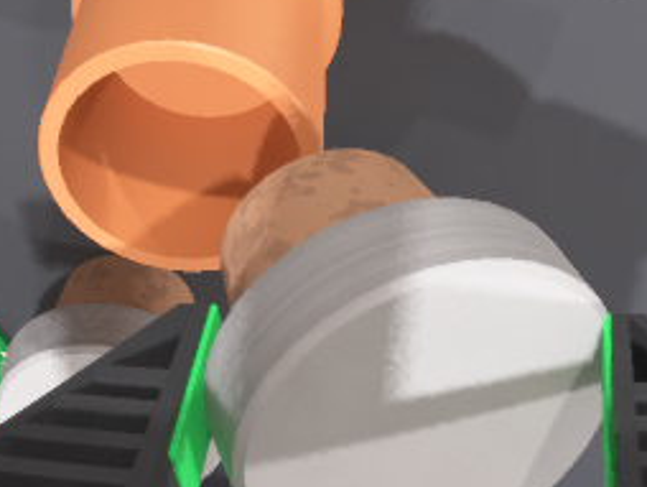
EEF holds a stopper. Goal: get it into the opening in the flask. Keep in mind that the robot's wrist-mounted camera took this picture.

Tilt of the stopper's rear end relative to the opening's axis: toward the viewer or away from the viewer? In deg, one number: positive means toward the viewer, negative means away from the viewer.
5
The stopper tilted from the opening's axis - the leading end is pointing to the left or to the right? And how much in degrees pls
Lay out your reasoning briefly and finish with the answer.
Leading end at [327, 242]
30 mm back along its center line: [424, 410]
If it were straight, that would be at [328, 433]
The difference has a component of 94.0 px to the right
At about 9.84 px/mm, that's 94.0 / 9.84 = 9.6 mm
Its rear end leans asin(9.6 / 30) = 19° that way, so its leading end points to the left
Final answer: left, 19 degrees
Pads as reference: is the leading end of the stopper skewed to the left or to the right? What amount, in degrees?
left, 27 degrees
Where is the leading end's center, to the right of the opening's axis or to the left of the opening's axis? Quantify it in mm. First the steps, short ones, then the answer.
Leading end at [327, 242], opening at [178, 165]
Gap along the axis ≈ 11.1 mm
Pushed straight in, it lands at [327, 184]
Its miss has a component of 149.8 px to the right
Scale that way ≈ 7.96 px/mm
Offset = 149.8 / 7.96 = 18.8 mm
Final answer: right, 18.8 mm
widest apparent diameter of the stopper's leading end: 219 px
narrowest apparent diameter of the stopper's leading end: 166 px
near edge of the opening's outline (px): [184, 61]
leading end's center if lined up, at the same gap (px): [169, 222]
